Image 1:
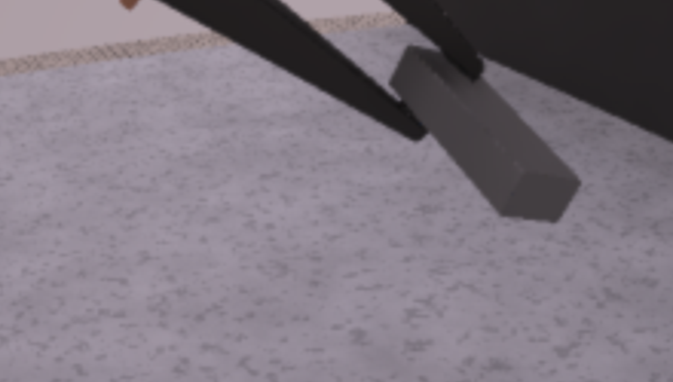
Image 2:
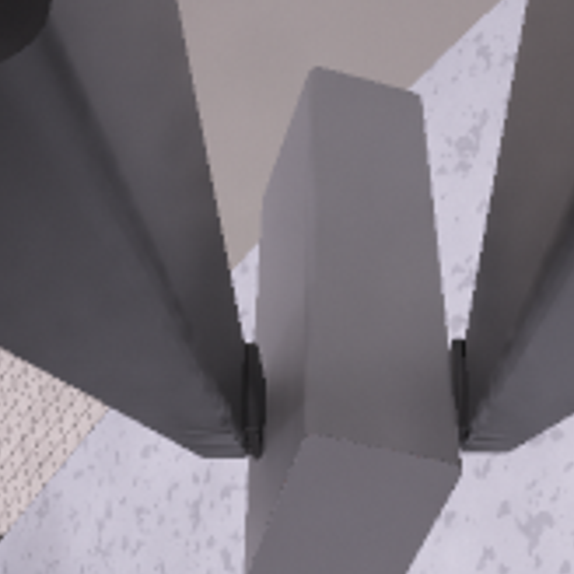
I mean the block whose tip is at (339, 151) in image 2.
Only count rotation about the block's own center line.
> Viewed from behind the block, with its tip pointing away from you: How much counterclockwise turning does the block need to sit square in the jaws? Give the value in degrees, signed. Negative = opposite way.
18.9
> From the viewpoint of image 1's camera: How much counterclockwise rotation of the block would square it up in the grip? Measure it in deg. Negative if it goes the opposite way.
-18.9
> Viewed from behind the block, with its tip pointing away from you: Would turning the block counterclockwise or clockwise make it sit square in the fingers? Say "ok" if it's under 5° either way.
Counterclockwise
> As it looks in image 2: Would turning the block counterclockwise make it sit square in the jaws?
Yes
